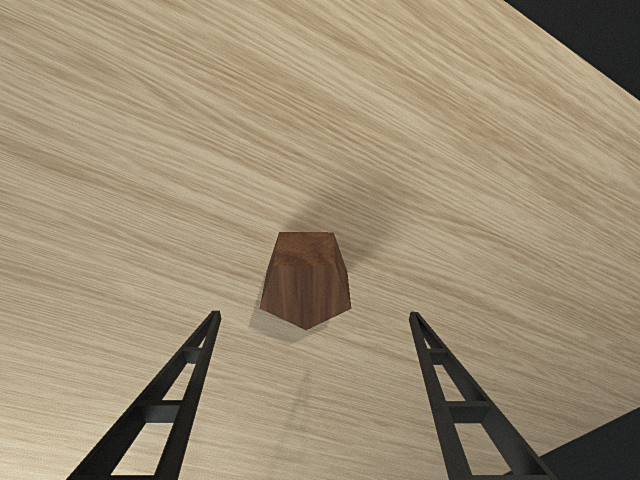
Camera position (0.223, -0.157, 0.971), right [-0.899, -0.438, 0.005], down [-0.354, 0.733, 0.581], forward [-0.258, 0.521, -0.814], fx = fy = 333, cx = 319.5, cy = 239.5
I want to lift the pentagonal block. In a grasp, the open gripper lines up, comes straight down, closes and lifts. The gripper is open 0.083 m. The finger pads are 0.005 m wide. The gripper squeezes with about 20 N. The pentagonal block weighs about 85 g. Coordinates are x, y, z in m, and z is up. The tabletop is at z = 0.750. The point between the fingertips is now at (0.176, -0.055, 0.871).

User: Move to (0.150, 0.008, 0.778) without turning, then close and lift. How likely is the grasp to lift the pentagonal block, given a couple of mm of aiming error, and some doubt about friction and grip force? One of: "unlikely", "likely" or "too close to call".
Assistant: likely

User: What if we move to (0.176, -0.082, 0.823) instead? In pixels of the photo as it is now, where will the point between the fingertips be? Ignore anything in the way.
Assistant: (338, 212)

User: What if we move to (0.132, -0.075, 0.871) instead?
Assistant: (423, 316)

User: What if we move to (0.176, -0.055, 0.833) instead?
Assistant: (315, 260)

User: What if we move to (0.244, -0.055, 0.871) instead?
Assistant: (154, 262)

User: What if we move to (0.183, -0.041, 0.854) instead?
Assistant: (290, 302)

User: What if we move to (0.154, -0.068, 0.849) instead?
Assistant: (365, 278)

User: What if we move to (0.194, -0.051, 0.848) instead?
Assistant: (276, 274)
